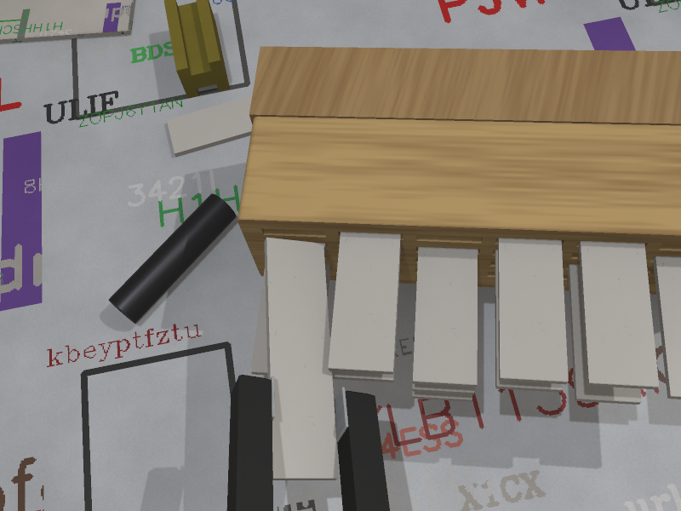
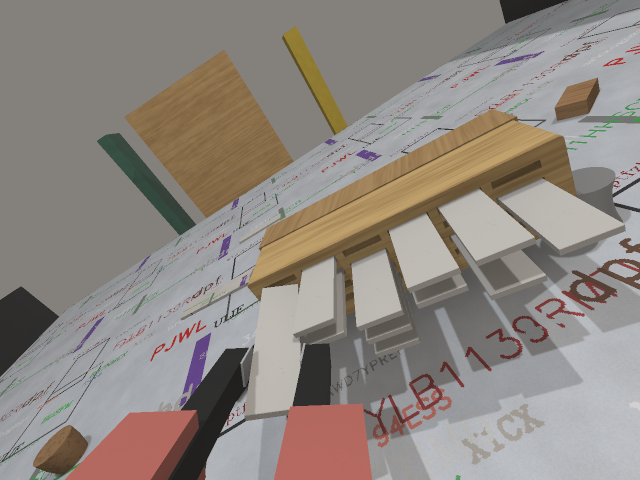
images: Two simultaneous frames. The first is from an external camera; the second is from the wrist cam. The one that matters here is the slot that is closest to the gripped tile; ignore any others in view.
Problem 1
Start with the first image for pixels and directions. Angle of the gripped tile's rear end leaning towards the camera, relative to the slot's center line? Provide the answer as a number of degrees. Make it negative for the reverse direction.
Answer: 2
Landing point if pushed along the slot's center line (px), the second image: (281, 284)
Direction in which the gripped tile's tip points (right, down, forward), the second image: [-0.08, -0.41, 0.91]
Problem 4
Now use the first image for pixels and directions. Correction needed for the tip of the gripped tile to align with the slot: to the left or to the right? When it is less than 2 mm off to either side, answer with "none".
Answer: none
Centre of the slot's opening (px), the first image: (293, 233)
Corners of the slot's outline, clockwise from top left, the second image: (262, 288), (293, 273), (298, 279), (266, 293)
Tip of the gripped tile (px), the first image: (294, 242)
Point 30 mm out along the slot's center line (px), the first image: (284, 307)
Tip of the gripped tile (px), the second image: (280, 288)
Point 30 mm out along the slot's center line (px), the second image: (271, 316)
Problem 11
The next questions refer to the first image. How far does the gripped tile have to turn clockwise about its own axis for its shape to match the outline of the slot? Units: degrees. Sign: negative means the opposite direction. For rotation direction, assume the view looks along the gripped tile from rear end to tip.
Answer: -25
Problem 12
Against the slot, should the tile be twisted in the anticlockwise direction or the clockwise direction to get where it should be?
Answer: anticlockwise
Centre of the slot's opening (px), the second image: (280, 284)
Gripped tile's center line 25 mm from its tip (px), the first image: (296, 303)
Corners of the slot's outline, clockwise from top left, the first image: (261, 228), (324, 231), (326, 237), (263, 234)
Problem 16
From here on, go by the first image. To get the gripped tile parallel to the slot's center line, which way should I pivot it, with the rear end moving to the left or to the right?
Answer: Left
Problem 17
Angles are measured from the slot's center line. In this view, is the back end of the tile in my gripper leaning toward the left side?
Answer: No
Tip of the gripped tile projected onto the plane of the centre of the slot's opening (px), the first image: (295, 234)
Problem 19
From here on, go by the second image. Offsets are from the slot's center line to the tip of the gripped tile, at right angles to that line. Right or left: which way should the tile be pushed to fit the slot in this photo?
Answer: It should be pushed to the left.
